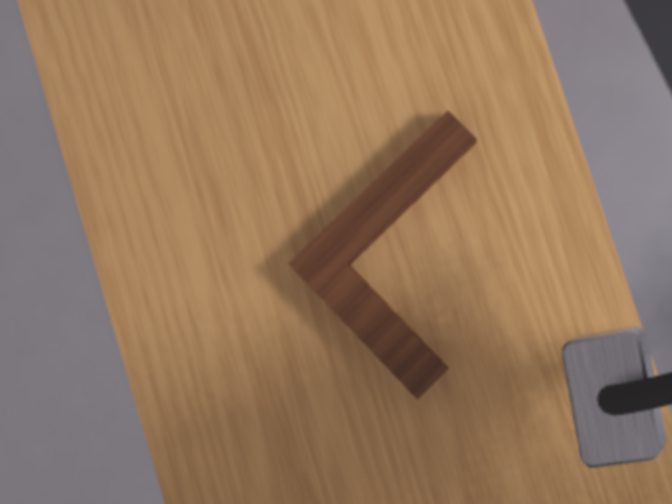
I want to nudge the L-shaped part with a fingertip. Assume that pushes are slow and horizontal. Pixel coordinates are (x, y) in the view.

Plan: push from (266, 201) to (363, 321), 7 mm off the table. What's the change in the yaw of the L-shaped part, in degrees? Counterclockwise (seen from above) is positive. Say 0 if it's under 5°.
37
